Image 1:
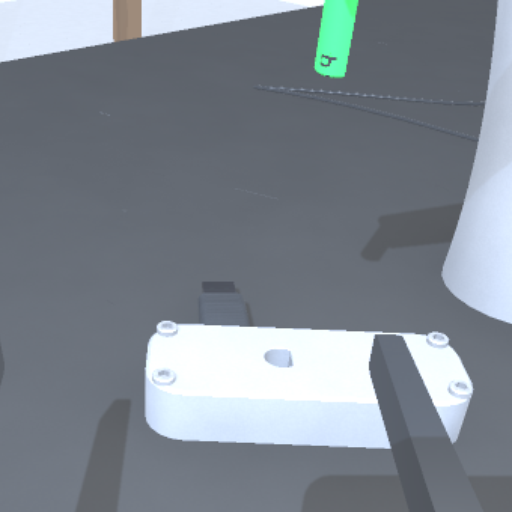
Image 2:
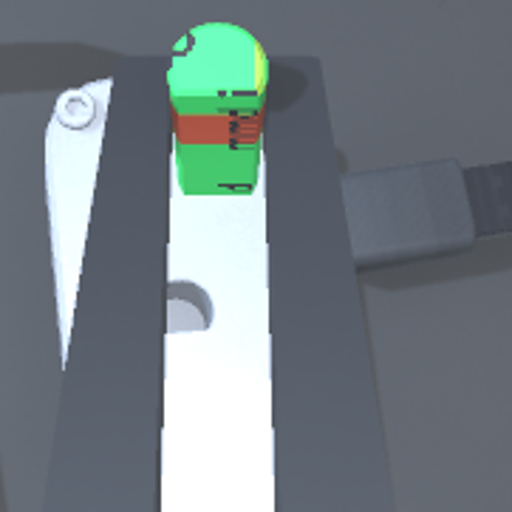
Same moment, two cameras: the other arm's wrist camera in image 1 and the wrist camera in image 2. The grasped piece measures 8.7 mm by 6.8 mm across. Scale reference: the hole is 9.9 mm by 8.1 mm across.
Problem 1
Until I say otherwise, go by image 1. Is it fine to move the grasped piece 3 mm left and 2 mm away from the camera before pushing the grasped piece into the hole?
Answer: No. Swing the grasped piece's top 6 deg away from the camera, pivoting on its tip. Roll it 7 deg counterclockwise, as seen from its top. Then make that move, and guide it straight in.
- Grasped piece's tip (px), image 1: (332, 71)
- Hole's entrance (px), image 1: (281, 357)
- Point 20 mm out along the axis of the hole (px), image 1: (289, 298)
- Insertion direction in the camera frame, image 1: [-0.04, 0.81, 0.58]
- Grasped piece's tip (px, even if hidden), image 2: (217, 173)
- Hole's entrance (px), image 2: (181, 311)
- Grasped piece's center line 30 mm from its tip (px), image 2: (217, 80)
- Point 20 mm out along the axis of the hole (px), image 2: (192, 282)
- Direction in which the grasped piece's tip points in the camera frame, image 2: [0.00, 0.31, 0.95]
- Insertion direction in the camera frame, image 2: [-0.10, 0.33, 0.94]
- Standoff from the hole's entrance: 82 mm
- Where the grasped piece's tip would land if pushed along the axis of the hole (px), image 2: (165, 327)
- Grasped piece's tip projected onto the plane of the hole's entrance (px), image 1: (290, 362)
